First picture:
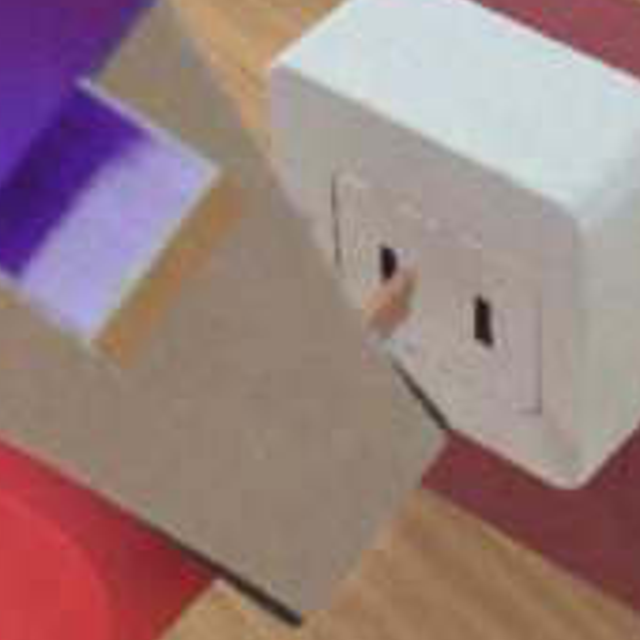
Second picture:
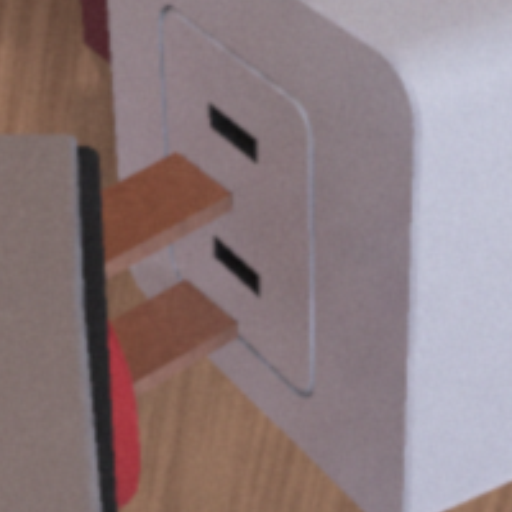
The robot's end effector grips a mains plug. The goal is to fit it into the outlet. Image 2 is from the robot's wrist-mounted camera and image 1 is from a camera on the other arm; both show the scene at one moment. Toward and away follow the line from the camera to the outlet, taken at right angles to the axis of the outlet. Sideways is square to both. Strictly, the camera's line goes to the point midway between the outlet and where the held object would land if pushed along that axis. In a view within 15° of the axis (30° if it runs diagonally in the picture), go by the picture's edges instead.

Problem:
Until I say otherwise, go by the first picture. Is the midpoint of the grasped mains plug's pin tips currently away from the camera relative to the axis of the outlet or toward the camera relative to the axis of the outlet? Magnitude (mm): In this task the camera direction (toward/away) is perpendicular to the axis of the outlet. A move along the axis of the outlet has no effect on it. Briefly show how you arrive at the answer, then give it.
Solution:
The first picture: leading end at (357, 261), outlet at (435, 295)
The second picture: leading end at (211, 243), outlet at (234, 200)
Let g be the gap along the axis, d the offset away from the first picture's camera, and s the offset downward in the first picture
s ≈ -8.2 mm
In the first picture it looks 3.4 mm out along the axis: 0.84 g + 0.54 d + 0.01 s = 3.4
In the second picture it looks 2.4 mm across the axis (down is positive): -0.94 d + 0.34 s = 2.4
Solving: g = 7.7 mm, d = -5.5 mm
Final answer: Toward, 5.5 mm
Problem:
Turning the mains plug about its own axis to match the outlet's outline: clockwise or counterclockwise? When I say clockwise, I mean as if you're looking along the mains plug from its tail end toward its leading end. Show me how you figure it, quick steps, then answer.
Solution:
Across its leading end, its midline runs from (301, 230) to (414, 292)
Matched to the outlet, that would run from (300, 236) to (415, 287)
So it's rolled about 6° clockwise
Final answer: Counterclockwise
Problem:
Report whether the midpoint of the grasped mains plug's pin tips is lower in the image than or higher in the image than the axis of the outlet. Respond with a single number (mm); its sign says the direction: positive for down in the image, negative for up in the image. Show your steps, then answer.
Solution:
Leading end at (357, 261), outlet at (435, 295)
Gap along the axis ≈ 7.7 mm
Pushed straight in, it lands at (403, 219)
Its miss has a component of 78.0 px up in the image
Scale that way ≈ 9.49 px/mm
Offset = 78.0 / 9.49 = 8.2 mm
Final answer: -8.2
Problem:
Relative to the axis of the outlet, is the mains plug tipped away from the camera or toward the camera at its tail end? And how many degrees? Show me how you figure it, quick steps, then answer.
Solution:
If it were straight, the mains plug would be seen about 58° from end-on
It's seen about 50° from end-on
Its tail end leans 58 - 50 = 8° toward the camera, so its leading end points away from the camera
Final answer: Toward, 8 degrees
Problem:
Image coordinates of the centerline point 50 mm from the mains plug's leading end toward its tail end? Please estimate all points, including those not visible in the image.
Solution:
(52, 551)
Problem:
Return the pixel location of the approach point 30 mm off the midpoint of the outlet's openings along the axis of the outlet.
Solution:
(252, 469)
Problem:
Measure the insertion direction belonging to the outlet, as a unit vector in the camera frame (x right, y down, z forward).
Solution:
[0.64, -0.55, 0.54]
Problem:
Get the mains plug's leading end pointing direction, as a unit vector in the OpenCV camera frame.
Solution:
[0.57, -0.50, 0.66]
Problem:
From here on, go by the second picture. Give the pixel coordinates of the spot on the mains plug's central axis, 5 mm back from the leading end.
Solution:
(157, 273)
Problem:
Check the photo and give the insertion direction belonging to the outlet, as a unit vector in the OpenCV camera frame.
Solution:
[0.89, -0.28, 0.36]
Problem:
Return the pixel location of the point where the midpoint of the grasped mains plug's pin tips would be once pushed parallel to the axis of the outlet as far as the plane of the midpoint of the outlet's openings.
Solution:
(298, 211)
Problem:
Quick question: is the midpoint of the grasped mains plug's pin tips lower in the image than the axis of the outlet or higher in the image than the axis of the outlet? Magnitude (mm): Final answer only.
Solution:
Lower, 2.5 mm
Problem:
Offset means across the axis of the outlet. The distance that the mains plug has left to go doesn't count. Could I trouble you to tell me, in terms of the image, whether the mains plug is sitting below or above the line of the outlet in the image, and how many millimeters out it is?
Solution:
Below, 2.5 mm
